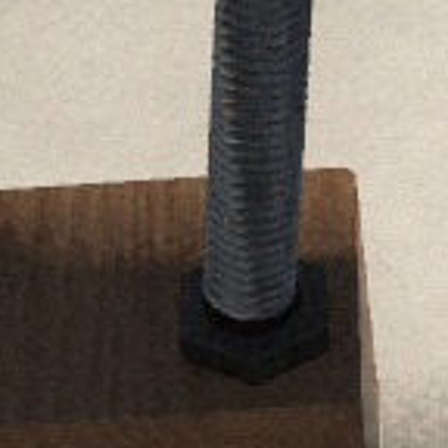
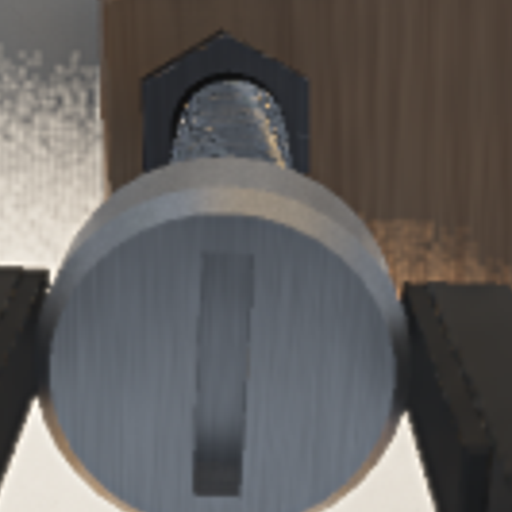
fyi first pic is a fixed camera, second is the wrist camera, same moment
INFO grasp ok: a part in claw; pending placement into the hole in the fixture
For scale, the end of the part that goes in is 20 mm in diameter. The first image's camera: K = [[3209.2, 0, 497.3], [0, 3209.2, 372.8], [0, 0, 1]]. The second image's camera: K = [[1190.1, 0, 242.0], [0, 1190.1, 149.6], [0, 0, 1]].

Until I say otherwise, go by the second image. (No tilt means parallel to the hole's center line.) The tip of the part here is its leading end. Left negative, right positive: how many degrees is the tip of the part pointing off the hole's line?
8°

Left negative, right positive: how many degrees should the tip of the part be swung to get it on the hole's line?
-8°

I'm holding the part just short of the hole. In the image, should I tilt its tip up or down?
Down
